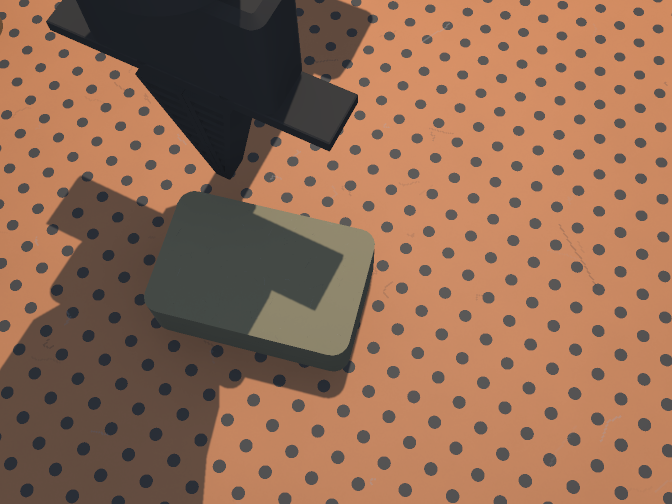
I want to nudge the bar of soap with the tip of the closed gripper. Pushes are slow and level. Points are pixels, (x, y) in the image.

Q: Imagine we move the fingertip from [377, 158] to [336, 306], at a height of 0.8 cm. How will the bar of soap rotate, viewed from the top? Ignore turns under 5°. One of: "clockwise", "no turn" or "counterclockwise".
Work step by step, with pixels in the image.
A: In the image, it goes mostly down.
The center of mass is at [263, 280]. Projected to the push's height, it's at [264, 284].
The push's line passes right of the center of mass.
Pushing down, right of the center of mass, turns it clockwise.
Answer: clockwise
